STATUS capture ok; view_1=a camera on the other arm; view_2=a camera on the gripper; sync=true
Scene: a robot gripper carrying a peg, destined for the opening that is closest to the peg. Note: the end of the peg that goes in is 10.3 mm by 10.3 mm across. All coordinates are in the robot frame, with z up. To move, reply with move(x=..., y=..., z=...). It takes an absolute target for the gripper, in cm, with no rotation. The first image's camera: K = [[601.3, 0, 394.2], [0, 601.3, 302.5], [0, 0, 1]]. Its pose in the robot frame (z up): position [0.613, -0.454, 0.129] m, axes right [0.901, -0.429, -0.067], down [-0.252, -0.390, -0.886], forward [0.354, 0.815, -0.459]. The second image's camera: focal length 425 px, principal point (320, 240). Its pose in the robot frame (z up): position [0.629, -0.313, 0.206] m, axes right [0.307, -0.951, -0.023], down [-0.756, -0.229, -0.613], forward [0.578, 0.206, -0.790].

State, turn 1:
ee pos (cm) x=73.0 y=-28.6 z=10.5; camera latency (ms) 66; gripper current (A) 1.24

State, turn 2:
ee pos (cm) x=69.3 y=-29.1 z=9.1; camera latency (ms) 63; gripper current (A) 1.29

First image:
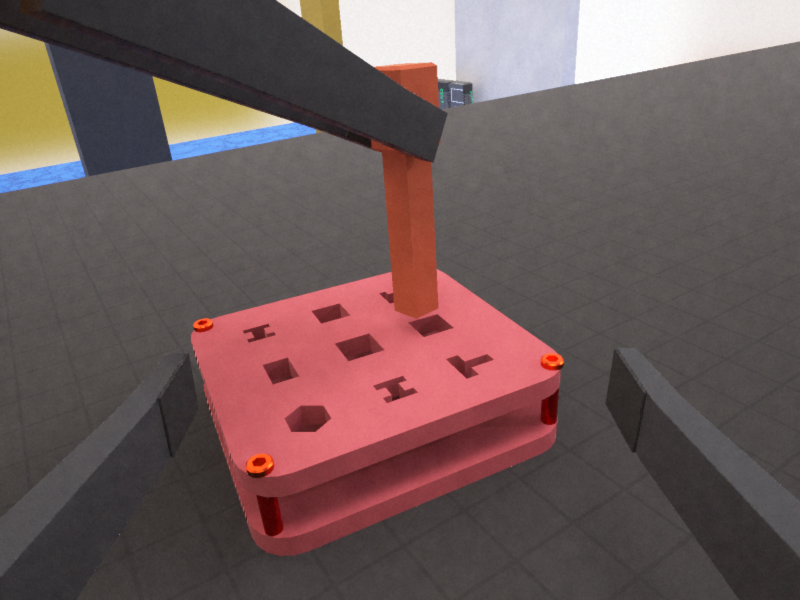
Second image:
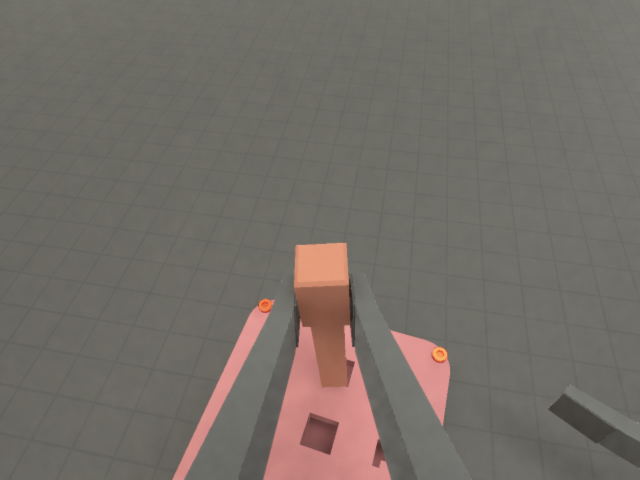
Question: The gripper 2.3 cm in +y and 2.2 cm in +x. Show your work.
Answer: Now at x=69.3 y=-29.1 z=9.1
Move by x=2.2 y=2.3 z=0.0
x: 69.3 + 2.2 = 71.5
y: -29.1 + 2.3 = -26.8
z: 9.1 + 0.0 = 9.1
So: move(x=71.5, y=-26.8, z=9.1)
